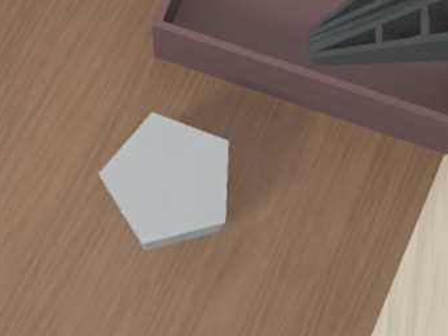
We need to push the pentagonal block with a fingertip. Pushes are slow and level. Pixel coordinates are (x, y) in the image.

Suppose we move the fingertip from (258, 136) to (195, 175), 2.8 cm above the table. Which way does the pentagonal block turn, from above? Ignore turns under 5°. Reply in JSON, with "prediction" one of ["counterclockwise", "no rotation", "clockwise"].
{"prediction": "no rotation"}
